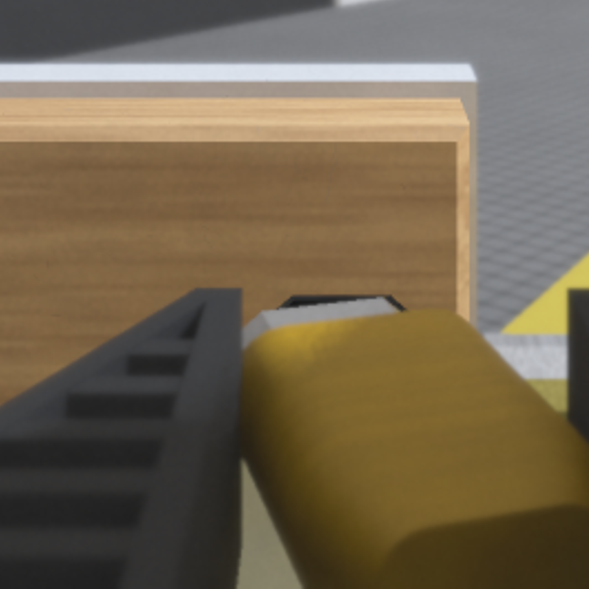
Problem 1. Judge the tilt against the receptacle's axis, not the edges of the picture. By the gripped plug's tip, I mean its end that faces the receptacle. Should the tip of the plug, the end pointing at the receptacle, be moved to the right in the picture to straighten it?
Yes
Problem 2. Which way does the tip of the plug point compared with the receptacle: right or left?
Left
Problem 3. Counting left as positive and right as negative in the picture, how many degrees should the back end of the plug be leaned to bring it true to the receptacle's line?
17°
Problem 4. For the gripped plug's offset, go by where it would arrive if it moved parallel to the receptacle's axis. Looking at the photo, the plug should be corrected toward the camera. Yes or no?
No
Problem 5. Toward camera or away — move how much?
14 mm away from the camera.
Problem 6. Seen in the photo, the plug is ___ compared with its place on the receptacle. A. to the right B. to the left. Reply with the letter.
B
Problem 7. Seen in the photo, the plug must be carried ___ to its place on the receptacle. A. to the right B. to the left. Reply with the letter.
A
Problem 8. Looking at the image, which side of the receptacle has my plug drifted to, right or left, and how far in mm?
Left, 2 mm
